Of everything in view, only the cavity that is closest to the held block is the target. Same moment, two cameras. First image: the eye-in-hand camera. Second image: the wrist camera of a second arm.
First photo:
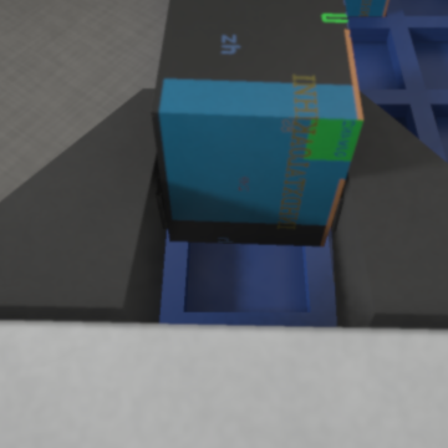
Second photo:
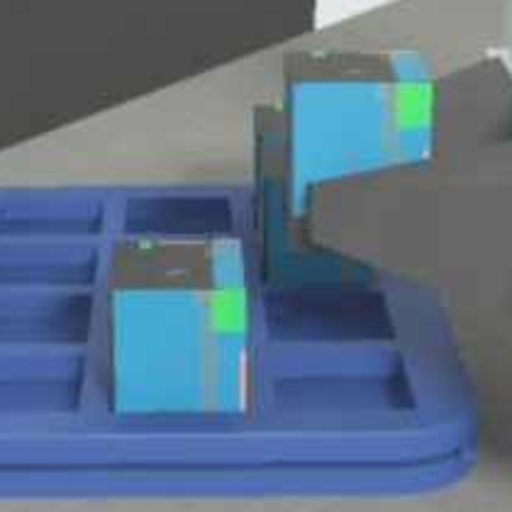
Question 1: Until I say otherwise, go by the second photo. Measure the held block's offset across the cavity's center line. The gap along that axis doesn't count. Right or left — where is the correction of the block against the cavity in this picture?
Left

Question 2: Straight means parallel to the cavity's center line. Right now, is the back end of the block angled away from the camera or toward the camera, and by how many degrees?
Away from the camera, 2 degrees

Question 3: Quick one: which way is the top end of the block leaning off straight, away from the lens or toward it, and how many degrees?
Away from the lens, 2°
